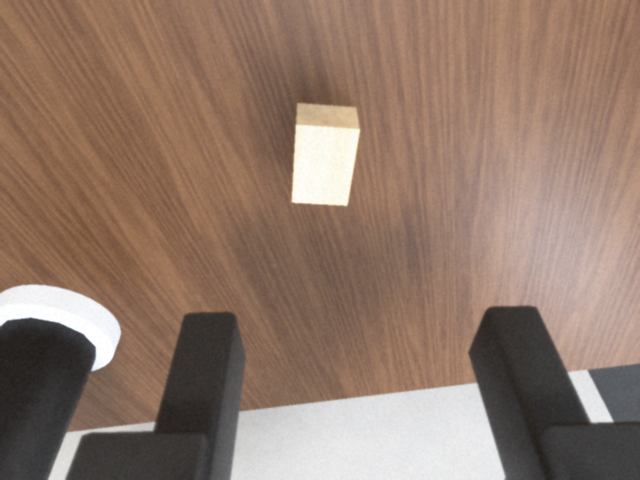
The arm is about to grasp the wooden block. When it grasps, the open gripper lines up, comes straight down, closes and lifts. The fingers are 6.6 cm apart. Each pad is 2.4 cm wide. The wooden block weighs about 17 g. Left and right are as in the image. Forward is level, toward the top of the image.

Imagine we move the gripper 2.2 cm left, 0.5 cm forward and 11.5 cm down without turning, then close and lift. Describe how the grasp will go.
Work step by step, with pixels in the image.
Open fingertips: (222, 121) and (363, 118)
Their height above the table: 1.4 cm
Way in: clear.
The fingers overlap it by 0.8 cm from their tips.
Width at the pads: 2.9 cm
Once gripped, the pads press on it about 5° from head-on.
Weight: about 17 g
Center of mass: (323, 156), 1.8 cm horizontally from the middle of where it's gripped
The pads can hold that.
Answer: It's held firmly, and lifts cleanly.

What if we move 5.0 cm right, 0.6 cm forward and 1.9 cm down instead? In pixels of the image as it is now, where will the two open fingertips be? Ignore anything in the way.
(409, 271) and (625, 266)

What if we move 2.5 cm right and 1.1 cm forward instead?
(332, 310) and (580, 305)
